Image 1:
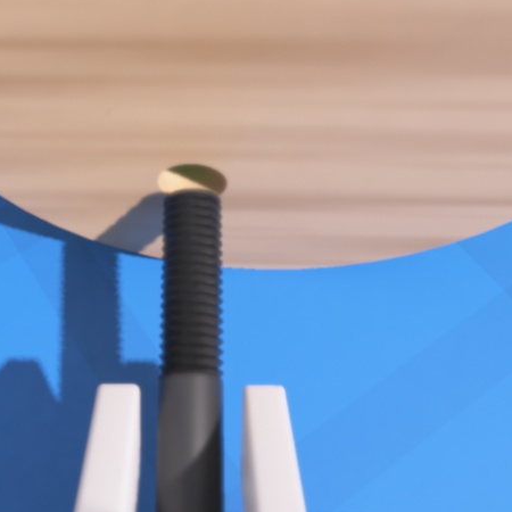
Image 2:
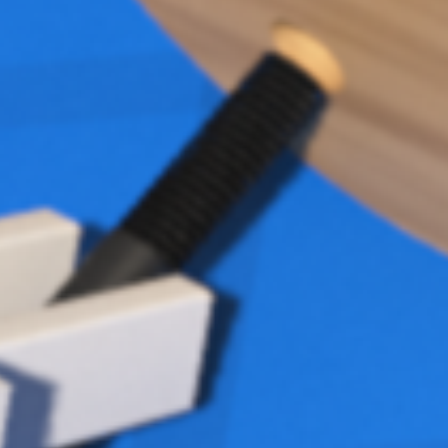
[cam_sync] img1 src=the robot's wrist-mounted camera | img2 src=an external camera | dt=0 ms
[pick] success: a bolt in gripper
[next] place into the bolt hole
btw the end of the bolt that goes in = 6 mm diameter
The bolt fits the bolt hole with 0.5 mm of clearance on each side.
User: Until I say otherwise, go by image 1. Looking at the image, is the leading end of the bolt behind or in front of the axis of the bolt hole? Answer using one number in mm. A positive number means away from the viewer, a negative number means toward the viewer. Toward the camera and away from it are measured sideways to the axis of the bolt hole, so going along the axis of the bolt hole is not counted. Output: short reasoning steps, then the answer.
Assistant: Image 1: tip at [192, 199], bolt hole at [192, 183]
Image 2: tip at [296, 75], bolt hole at [307, 56]
Let g be the gap along the axis, d the offset away from image 1's camera, and s the offset to the right in image 1
s ≈ 0.1 mm
In image 1 it looks 1.6 mm out along the axis: 0.84 g + 0.54 d = 1.6
In image 2 it looks 0.5 mm across the axis (down is positive): 0.64 d + 0.77 s = 0.5
Solving: g = 1.5 mm, d = 0.7 mm
Answer: 0.7

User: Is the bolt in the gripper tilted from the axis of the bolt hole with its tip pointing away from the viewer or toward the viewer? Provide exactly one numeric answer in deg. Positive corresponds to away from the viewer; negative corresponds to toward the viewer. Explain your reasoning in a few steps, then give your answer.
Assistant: Tip at [192, 199]
20 mm back along its center line: [190, 404]
If it were straight, that would be at [182, 396]
The difference has a component of 9.3 px away from the viewer
At about 3.71 px/mm, that's 9.3 / 3.71 = 2.5 mm
Its rear end leans asin(2.5 / 20) = 7° that way, so its tip points toward the viewer
Answer: -7

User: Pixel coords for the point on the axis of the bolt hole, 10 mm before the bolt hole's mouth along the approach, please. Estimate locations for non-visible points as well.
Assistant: [188, 272]

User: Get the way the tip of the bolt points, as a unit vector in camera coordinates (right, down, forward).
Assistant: [0.01, -0.88, 0.48]

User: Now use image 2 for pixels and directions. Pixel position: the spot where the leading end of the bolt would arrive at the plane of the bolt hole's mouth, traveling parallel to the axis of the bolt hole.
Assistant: [310, 63]

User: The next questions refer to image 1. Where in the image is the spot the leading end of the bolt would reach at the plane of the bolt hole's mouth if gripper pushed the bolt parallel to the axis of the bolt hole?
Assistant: [193, 186]

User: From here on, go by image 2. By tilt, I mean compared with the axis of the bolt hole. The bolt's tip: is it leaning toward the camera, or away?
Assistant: toward

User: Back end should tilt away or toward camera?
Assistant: toward
